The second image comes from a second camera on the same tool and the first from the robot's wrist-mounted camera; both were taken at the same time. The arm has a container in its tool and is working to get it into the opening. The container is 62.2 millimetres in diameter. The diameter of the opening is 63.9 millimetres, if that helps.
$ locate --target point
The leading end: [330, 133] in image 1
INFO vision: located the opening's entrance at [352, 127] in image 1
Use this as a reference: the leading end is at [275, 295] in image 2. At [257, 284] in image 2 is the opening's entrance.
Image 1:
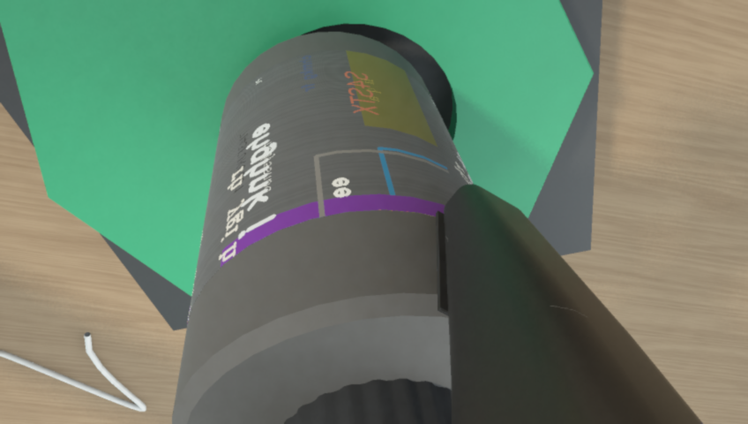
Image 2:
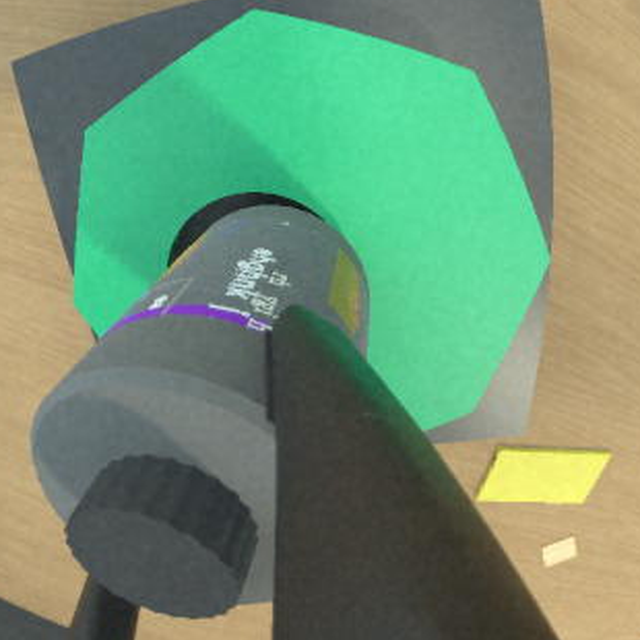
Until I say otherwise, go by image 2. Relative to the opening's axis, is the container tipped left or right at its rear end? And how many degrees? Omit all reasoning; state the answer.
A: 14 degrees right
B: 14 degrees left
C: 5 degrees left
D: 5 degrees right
C

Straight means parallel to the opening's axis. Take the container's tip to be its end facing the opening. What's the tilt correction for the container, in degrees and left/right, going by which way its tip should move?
5° left

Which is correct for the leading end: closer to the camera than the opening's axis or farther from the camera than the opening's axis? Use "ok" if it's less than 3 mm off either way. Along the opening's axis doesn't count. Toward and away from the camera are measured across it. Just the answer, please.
ok
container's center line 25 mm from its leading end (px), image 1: [337, 182]
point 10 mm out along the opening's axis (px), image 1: [353, 145]
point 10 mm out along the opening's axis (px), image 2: [253, 296]
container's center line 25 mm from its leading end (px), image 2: [259, 331]
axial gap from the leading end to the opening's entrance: 0.47 cm
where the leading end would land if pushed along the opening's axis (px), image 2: [276, 289]
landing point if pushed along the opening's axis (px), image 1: [330, 125]

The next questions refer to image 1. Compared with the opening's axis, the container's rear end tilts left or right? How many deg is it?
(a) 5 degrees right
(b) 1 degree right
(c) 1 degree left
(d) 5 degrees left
a

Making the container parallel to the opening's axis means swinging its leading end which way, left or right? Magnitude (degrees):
5 degrees right
